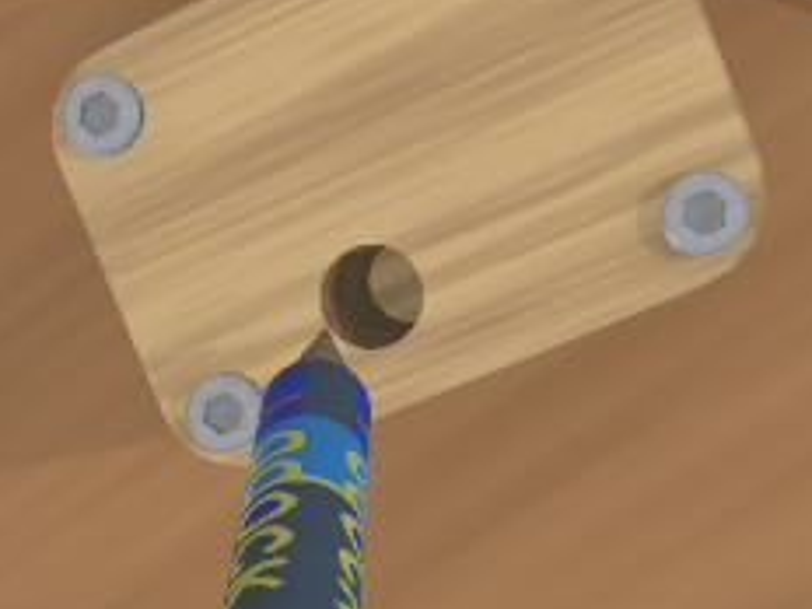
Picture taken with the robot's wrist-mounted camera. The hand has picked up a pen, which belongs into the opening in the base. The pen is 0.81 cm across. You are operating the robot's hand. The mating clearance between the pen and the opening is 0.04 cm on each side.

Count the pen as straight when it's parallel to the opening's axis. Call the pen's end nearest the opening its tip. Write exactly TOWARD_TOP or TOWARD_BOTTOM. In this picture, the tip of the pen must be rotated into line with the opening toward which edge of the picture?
TOWARD_BOTTOM

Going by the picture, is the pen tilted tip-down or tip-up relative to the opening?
tip-up

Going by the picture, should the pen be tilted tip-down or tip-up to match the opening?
tip-down

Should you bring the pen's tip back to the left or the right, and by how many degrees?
The right, 5°

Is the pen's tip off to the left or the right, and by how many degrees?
The left, 5°

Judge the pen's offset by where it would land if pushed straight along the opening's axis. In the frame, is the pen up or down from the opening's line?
It's down from the line in the frame.

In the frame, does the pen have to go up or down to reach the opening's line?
It has to go up in the frame.

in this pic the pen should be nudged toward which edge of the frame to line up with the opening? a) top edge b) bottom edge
a

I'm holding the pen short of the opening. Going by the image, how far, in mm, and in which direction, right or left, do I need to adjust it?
3 mm, right
